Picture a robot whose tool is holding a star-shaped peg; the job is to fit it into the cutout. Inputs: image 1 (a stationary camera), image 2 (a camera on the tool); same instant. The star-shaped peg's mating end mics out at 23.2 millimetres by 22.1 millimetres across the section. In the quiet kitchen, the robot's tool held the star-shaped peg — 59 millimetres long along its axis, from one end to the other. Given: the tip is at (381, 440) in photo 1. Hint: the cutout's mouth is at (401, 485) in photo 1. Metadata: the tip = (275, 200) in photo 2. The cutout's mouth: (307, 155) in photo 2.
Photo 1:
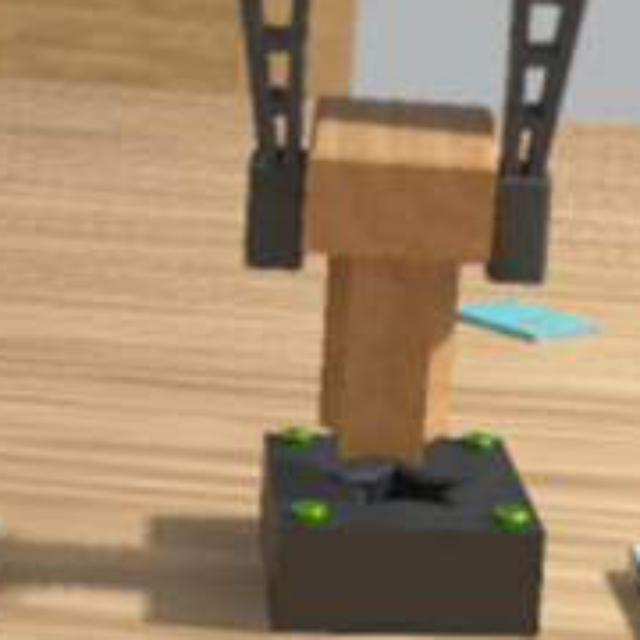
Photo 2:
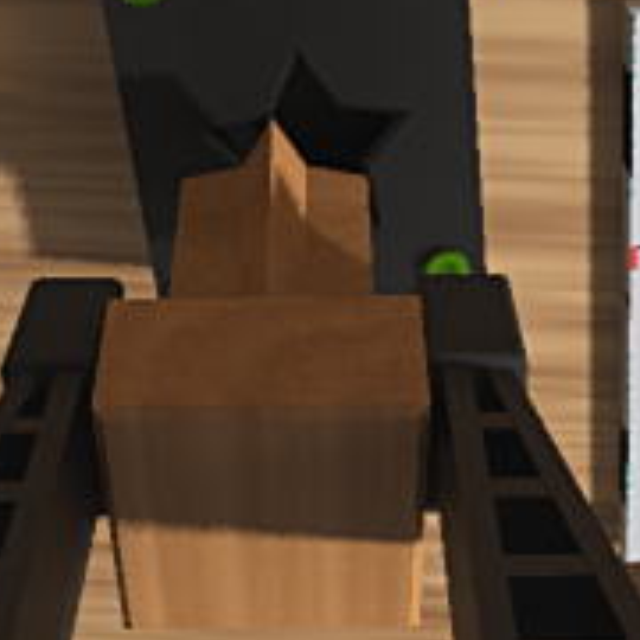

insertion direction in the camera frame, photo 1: [-0.07, 0.99, 0.14]
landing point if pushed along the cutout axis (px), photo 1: (378, 488)
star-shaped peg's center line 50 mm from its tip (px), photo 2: (267, 470)
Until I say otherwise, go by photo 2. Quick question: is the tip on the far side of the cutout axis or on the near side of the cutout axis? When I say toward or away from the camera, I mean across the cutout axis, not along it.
far side
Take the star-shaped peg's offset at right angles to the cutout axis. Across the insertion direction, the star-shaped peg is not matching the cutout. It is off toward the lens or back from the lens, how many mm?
Back from the lens, 2.8 mm.
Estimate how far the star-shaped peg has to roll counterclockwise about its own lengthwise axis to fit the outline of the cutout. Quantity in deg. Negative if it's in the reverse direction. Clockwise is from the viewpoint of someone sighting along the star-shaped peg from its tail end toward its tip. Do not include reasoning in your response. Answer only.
+6
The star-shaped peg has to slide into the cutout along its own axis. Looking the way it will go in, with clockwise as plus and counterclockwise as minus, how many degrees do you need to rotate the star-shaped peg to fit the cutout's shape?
-6°
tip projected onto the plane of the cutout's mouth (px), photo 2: (277, 173)
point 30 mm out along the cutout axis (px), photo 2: (305, 254)
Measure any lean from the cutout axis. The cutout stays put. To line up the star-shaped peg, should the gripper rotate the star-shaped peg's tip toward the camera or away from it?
Rotate the tip 10° away from the camera.
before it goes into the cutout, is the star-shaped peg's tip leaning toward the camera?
yes
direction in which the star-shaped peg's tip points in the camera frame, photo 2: [0.00, -0.65, 0.76]
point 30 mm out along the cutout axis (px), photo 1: (412, 321)
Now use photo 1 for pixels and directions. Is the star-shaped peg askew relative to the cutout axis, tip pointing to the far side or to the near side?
far side
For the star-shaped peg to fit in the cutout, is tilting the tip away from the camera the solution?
No
